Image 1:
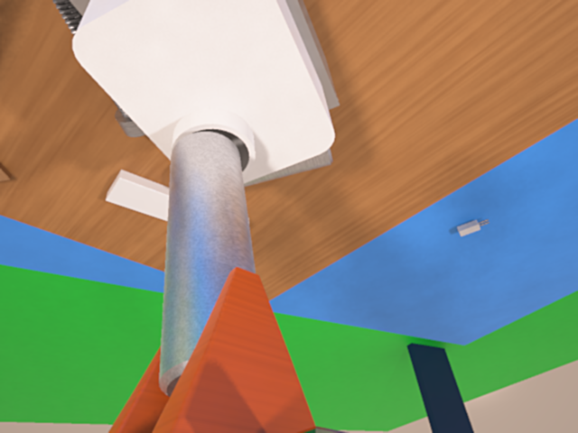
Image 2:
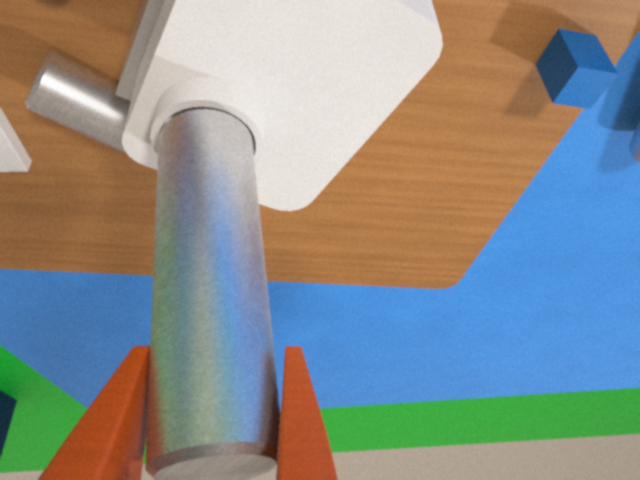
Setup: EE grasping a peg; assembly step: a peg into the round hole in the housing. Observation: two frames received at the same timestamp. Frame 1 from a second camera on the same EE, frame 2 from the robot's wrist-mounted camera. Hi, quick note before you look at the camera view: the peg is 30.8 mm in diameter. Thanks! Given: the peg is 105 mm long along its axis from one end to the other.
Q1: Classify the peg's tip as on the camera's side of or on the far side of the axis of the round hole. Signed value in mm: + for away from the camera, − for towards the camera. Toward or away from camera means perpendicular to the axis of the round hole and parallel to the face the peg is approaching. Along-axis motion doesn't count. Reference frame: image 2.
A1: -4.1
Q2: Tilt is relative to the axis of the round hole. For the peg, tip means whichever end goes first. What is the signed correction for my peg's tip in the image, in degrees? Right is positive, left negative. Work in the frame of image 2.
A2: 6°
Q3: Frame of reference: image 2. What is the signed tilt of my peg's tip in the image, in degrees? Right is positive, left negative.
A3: -6°
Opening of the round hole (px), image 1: (214, 156)
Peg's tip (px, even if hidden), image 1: (206, 157)
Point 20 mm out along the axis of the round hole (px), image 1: (213, 188)
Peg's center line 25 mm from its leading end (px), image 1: (207, 194)
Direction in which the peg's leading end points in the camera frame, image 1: [-0.16, -0.71, 0.68]
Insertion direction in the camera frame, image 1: [-0.10, -0.77, 0.63]
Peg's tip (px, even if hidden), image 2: (206, 141)
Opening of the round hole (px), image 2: (208, 144)
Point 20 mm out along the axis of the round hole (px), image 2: (203, 188)
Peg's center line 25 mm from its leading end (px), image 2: (208, 198)
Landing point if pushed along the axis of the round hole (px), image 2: (206, 135)
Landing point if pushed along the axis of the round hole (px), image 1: (206, 153)
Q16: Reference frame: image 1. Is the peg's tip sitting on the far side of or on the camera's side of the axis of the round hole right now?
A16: Camera's side
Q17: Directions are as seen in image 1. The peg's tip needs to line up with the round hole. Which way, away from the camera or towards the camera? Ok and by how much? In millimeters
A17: 2.1 mm away
